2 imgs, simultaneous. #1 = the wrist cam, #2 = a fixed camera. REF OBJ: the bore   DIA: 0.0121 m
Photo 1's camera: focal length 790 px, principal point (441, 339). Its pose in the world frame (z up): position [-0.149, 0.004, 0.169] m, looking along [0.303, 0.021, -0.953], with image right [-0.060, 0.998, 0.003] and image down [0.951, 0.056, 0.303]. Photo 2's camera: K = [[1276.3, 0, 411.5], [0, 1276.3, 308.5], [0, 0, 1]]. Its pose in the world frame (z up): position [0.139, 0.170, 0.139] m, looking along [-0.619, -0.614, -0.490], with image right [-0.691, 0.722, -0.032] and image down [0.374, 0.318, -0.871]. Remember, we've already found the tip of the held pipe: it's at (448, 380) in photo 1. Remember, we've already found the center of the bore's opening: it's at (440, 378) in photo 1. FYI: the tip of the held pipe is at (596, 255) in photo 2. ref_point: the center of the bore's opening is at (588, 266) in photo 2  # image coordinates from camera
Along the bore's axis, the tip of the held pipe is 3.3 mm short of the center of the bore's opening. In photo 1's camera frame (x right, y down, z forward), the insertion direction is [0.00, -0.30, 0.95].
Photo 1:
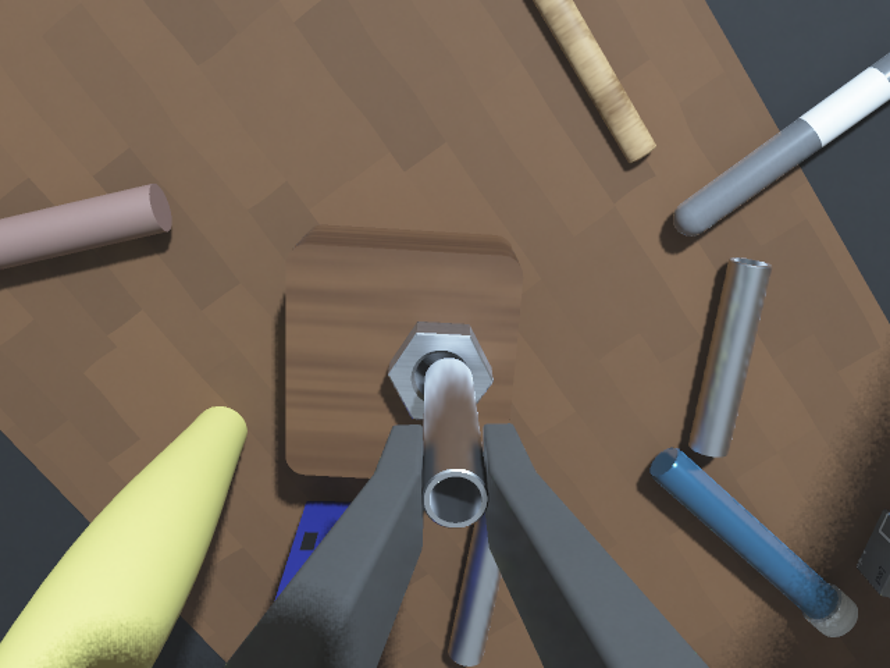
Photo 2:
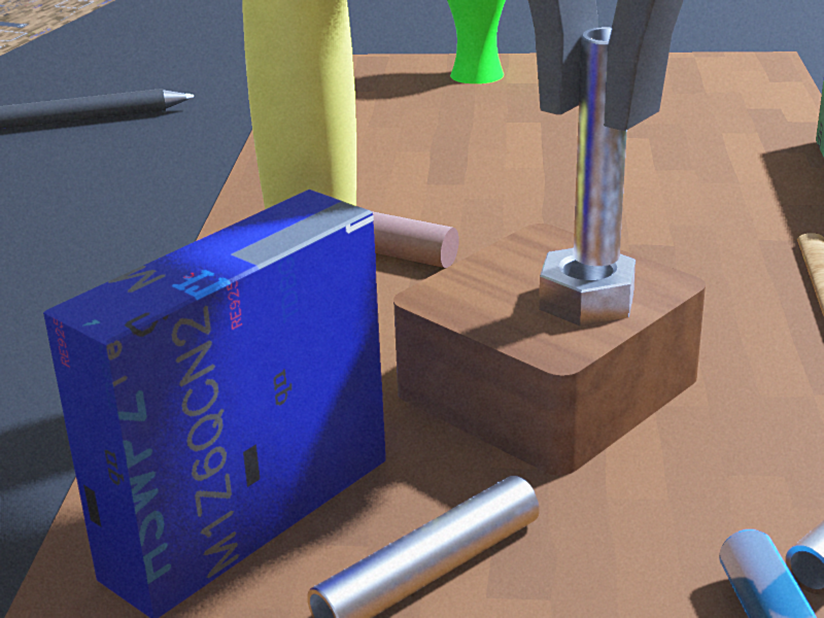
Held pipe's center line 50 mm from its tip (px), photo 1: (454, 487)
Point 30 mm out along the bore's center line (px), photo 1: (441, 431)
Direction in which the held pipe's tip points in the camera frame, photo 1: [-0.01, -0.31, 0.95]
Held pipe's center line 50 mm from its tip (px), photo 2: (605, 53)
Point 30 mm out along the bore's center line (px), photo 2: (592, 150)
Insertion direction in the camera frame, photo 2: [0.03, 0.87, 0.49]
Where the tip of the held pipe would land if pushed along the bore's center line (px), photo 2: (595, 267)
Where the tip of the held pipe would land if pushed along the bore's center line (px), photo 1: (448, 375)
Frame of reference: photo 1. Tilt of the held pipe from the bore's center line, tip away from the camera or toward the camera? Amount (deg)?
Toward, 1°
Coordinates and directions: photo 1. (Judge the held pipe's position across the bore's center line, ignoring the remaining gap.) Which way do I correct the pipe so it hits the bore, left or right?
left
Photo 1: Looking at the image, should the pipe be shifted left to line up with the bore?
Yes
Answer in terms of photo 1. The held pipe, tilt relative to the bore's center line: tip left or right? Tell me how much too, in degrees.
Left, 1°
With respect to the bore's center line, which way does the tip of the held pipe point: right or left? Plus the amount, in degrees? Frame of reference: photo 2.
0°
